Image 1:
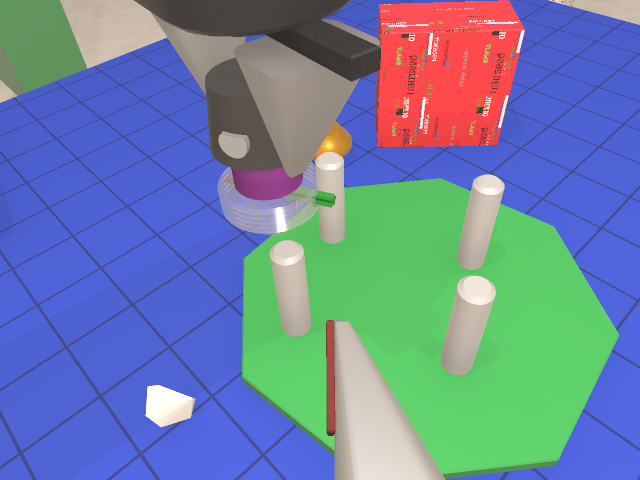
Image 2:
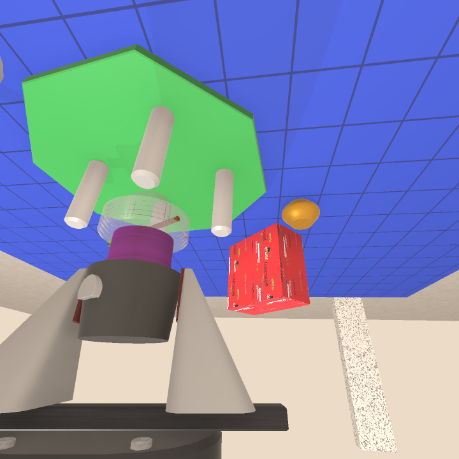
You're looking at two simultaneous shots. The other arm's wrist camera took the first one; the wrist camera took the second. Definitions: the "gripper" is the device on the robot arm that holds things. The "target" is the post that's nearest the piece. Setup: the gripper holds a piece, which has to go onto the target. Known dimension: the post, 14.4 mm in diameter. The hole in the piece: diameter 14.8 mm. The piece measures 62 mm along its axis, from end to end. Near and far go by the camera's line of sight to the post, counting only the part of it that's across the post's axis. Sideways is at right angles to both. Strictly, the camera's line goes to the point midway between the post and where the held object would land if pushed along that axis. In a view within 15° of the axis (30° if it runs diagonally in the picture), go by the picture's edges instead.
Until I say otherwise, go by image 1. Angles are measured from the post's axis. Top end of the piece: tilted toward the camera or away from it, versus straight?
Away
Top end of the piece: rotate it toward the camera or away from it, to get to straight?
Toward
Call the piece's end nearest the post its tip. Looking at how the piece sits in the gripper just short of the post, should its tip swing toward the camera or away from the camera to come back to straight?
Its tip should swing 2.4° away from the camera.
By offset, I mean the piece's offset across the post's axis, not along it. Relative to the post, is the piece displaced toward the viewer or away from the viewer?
Away from the viewer
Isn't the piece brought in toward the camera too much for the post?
No
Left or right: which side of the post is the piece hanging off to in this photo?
left
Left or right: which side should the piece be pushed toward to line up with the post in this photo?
right
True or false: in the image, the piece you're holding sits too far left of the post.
True
